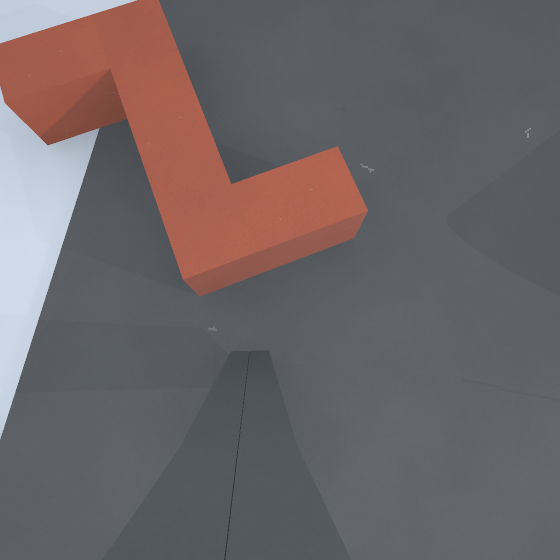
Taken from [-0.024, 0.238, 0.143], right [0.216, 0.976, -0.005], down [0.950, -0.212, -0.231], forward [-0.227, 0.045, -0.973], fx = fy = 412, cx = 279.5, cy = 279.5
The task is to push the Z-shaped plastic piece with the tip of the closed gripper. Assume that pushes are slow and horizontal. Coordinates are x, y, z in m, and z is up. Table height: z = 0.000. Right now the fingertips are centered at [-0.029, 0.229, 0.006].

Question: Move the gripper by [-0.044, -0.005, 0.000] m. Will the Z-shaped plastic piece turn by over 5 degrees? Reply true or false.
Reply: false

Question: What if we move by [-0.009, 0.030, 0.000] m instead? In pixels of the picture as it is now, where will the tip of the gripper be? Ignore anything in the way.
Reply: [333, 323]
